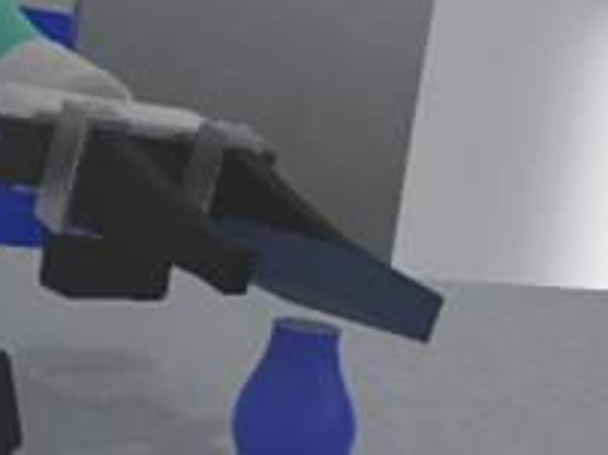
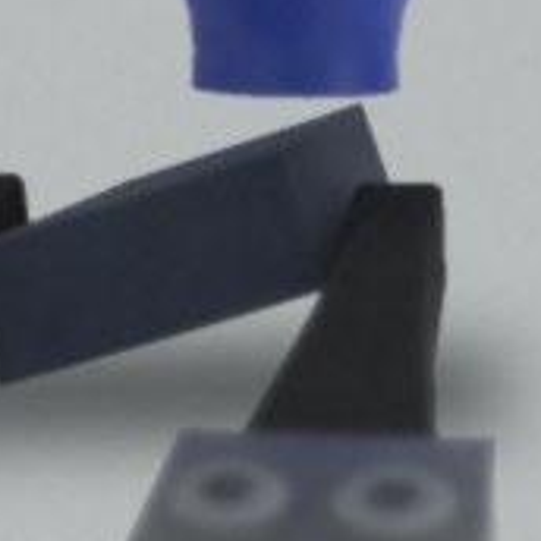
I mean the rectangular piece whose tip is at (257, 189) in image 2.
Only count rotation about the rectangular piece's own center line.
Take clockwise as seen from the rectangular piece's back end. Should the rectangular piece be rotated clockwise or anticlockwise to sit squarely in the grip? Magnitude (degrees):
18.8° clockwise

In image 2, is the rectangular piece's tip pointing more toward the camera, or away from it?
away

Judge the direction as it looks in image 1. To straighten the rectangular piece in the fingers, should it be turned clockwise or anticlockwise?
anticlockwise

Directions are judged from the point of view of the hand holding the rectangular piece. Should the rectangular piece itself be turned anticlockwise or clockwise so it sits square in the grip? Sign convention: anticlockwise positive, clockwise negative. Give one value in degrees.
-18.8

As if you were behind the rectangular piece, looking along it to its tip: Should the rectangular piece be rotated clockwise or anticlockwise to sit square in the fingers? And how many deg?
18.8° clockwise
